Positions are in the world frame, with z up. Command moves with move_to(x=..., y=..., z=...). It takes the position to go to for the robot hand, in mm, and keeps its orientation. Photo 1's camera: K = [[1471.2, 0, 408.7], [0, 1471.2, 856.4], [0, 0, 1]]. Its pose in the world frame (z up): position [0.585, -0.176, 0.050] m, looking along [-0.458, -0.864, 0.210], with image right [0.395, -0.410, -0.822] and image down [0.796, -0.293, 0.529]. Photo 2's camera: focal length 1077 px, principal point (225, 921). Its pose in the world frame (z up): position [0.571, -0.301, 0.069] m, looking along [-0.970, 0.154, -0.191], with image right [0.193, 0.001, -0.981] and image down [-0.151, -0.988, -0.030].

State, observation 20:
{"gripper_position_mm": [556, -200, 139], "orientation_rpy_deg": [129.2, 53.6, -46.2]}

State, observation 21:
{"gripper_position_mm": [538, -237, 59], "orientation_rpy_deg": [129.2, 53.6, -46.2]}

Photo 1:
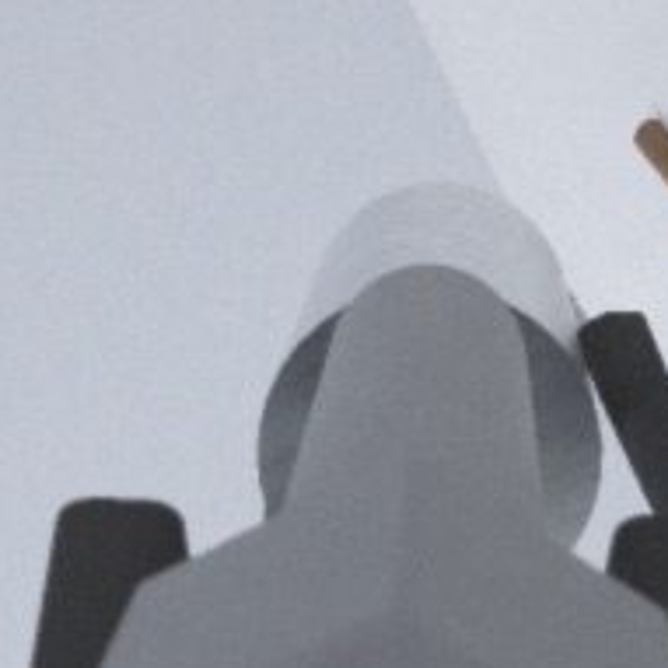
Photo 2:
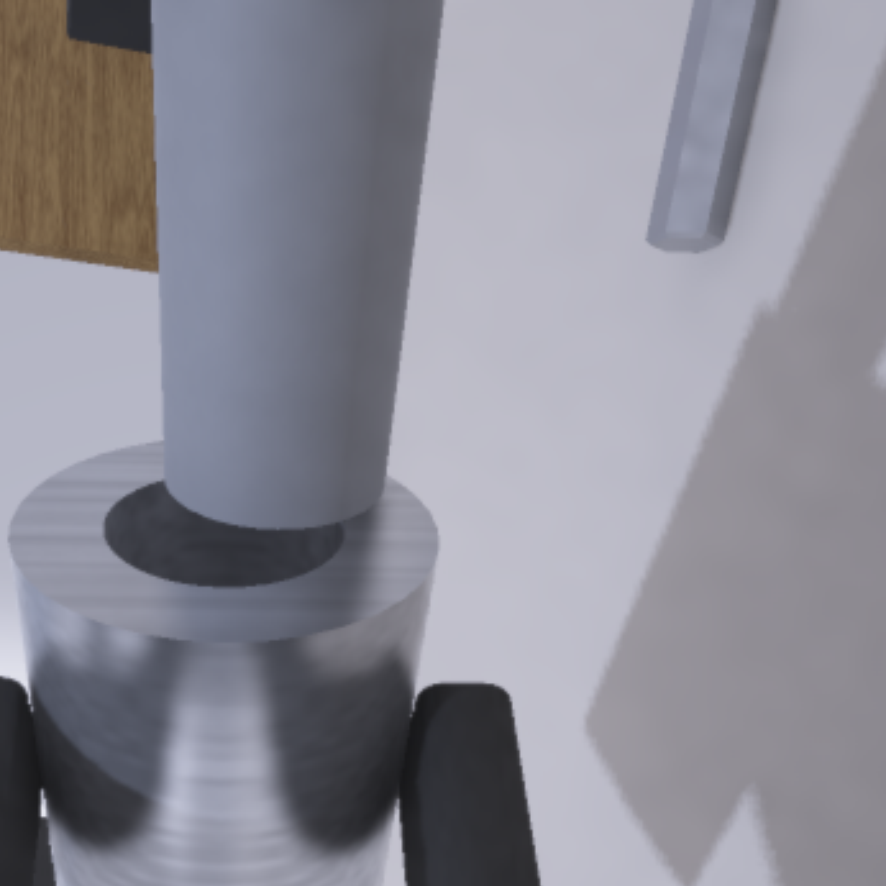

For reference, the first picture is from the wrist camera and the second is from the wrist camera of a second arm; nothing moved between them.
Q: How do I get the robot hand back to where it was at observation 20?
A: move_to(x=556, y=-200, z=139)
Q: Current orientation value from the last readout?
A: [129.2, 53.6, -46.2]
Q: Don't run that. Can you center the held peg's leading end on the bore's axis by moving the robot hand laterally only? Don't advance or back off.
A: move_to(x=541, y=-242, z=63)
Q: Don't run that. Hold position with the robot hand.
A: move_to(x=538, y=-237, z=59)
